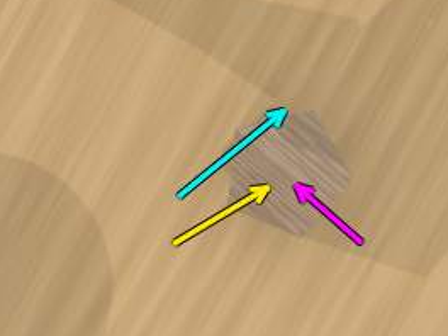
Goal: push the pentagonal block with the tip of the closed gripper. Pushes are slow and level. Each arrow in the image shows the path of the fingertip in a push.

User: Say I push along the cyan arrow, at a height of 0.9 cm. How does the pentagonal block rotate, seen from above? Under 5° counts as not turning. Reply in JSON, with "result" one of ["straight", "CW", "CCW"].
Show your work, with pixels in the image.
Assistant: The push goes from (179, 195) to (283, 111).
In the image, it goes mostly right.
The center of mass is at (285, 174).
The push's line passes above the center of mass.
Pushing right, above the center of mass, turns it clockwise.
Answer: {"result": "CW"}
